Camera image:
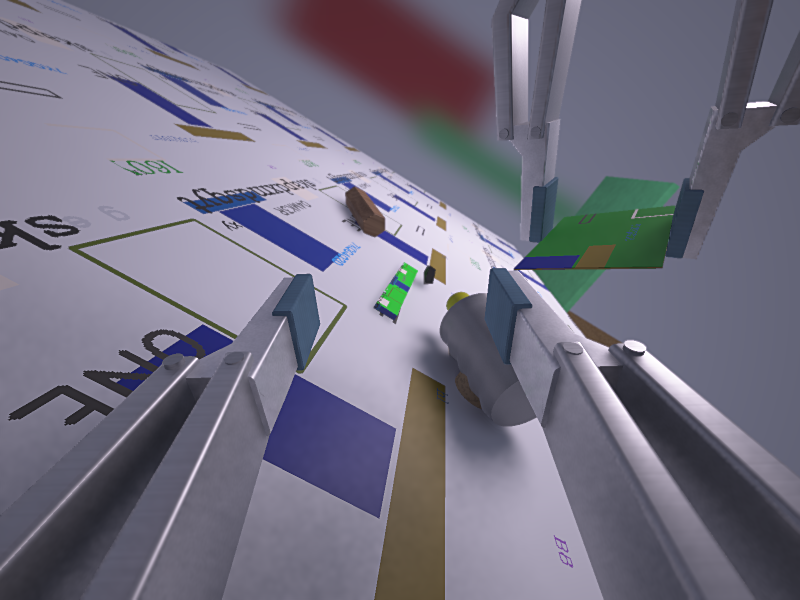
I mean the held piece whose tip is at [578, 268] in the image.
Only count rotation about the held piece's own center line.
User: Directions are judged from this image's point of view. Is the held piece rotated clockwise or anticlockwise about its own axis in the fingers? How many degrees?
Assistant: anticlockwise, 11.2°
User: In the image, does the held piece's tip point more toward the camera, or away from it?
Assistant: toward
